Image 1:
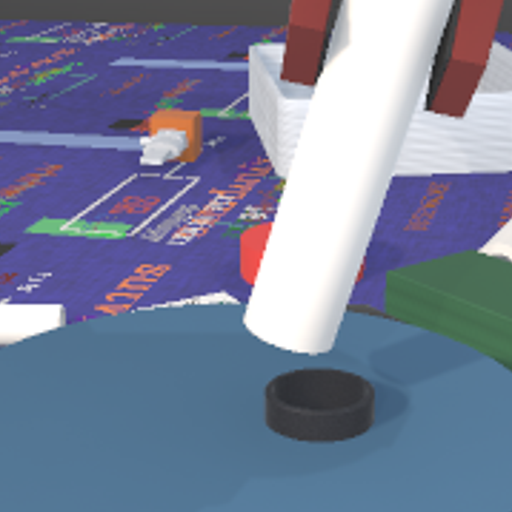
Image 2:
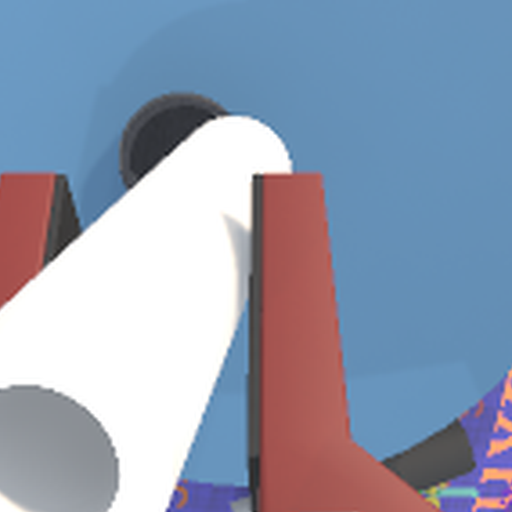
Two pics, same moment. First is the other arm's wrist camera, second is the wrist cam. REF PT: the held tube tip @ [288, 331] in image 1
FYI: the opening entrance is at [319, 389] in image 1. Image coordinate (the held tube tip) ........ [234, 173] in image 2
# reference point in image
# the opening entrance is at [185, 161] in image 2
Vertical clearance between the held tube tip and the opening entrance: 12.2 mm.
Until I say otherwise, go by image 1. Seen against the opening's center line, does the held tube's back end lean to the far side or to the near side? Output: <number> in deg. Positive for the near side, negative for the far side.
0
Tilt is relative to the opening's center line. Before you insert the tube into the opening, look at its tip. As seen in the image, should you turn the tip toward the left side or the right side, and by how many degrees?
The right side, 17 degrees
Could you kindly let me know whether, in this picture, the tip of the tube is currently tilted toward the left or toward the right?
The tip is tilted toward the left.
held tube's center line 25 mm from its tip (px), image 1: [327, 212]
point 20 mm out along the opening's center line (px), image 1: [321, 295]
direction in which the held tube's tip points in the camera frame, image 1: [-0.27, 0.84, 0.47]
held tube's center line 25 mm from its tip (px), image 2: [210, 208]
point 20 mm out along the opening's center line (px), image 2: [200, 183]
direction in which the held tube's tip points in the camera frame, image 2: [0.09, -0.21, 0.97]
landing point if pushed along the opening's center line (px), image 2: [222, 160]
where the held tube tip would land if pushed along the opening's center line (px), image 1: [287, 388]
